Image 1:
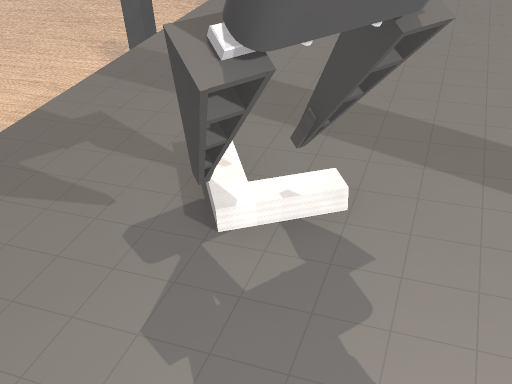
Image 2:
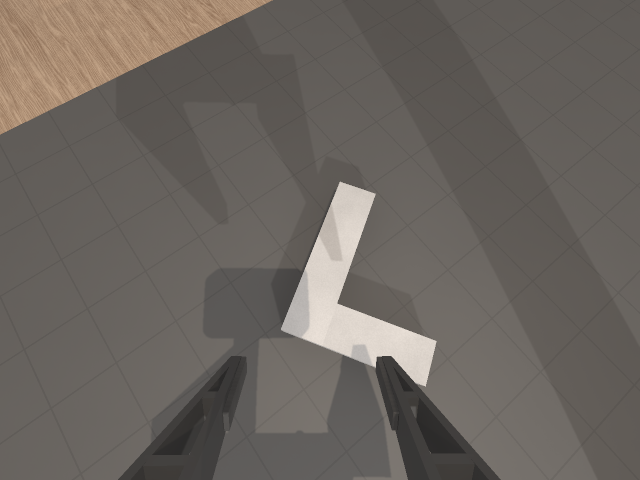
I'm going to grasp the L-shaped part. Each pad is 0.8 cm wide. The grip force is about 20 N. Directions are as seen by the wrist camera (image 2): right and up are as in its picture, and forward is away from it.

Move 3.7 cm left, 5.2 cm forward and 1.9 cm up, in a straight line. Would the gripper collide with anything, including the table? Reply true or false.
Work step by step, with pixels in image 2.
Path of the gripper's tip: [311, 363] to [252, 300]
Height above the table: 5.6 cm to 1.2 cm
After 5.5 cm, a finger hits the L-shaped part at [320, 315].
Answer: true
